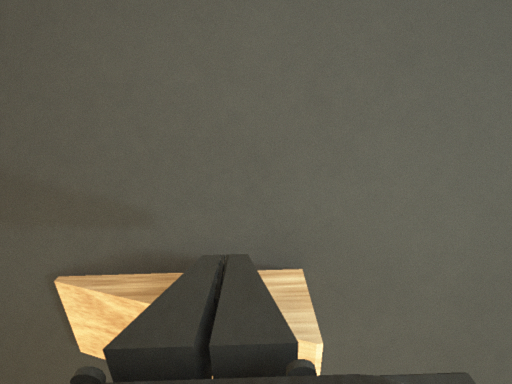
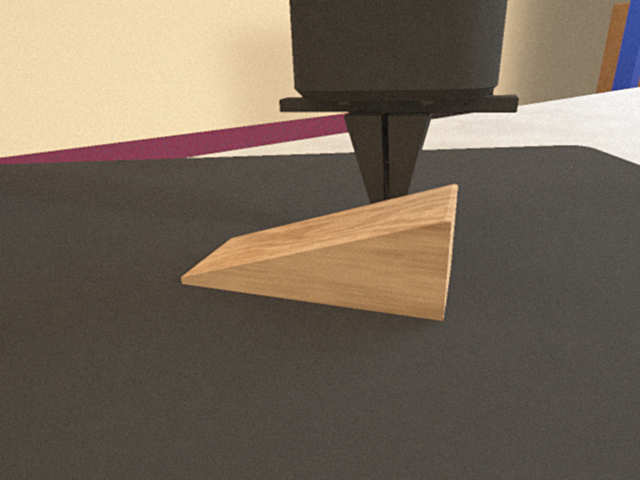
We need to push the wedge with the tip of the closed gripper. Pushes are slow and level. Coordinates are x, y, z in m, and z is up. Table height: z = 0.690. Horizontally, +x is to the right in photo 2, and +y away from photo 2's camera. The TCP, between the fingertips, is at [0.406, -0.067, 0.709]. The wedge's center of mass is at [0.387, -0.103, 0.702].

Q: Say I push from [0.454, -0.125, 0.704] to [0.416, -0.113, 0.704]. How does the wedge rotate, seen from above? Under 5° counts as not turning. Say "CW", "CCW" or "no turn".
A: no turn
